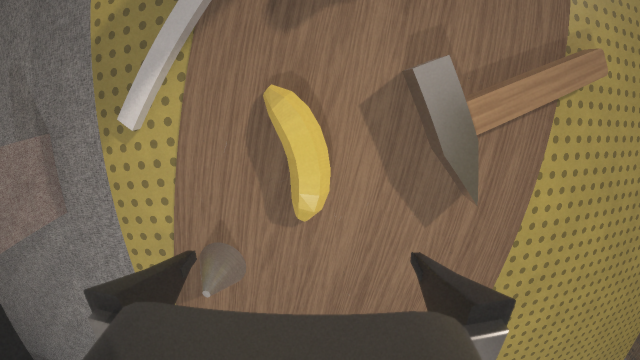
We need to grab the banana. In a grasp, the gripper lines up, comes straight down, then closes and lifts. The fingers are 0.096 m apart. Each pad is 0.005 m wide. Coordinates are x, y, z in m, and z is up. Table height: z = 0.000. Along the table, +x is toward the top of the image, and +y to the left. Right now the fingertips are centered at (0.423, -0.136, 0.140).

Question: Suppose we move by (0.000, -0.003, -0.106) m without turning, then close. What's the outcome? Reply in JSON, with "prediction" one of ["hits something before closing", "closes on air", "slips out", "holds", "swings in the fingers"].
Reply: {"prediction": "closes on air"}
